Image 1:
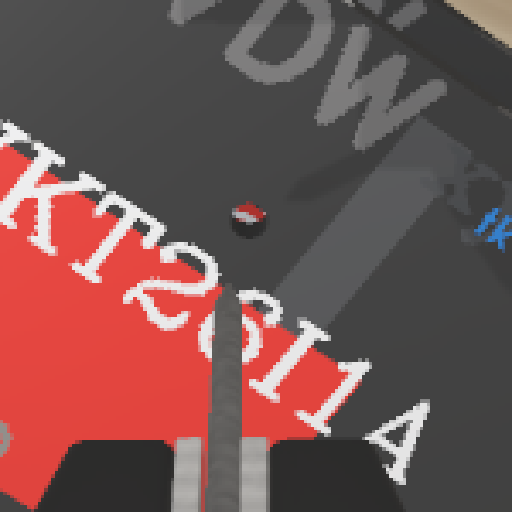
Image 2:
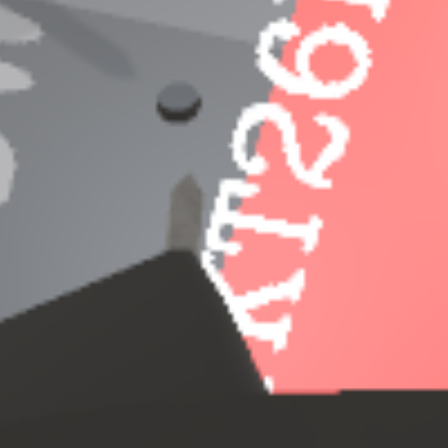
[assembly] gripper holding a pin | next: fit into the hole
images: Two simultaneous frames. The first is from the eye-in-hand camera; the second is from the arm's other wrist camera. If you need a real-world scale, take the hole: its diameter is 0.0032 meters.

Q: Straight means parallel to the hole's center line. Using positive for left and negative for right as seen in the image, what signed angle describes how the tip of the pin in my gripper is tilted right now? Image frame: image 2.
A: -5°
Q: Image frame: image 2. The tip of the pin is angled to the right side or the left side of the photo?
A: It is angled to the right side.
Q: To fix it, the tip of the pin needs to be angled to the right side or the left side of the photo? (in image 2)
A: It needs to be angled to the left side.
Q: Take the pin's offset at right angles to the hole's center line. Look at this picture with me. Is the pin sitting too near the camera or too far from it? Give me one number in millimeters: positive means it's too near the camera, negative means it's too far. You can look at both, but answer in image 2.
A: -1.4 mm
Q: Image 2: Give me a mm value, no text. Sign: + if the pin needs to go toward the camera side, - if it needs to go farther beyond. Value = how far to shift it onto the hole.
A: 1.4
